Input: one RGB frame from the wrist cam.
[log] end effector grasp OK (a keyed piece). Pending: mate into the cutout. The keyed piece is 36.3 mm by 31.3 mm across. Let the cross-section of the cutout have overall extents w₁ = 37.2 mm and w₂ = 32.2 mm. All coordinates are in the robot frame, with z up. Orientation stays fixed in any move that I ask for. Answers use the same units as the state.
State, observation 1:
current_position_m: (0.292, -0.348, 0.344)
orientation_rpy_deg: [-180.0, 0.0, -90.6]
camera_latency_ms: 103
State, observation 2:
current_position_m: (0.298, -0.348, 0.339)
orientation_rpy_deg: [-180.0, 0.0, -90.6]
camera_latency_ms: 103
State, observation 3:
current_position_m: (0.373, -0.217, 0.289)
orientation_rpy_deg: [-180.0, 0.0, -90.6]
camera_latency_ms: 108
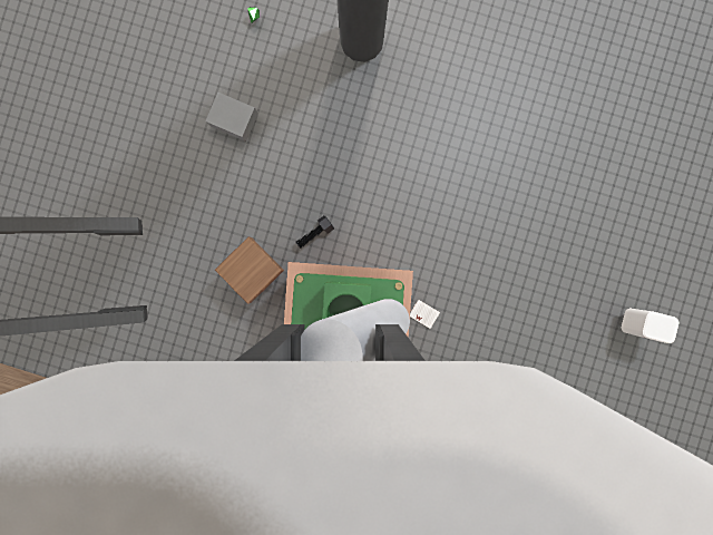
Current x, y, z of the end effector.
(0.373, -0.217, 0.289)
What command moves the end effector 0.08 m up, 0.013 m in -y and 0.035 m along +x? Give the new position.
(0.408, -0.230, 0.369)
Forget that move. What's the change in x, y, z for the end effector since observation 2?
(0.075, 0.131, -0.050)
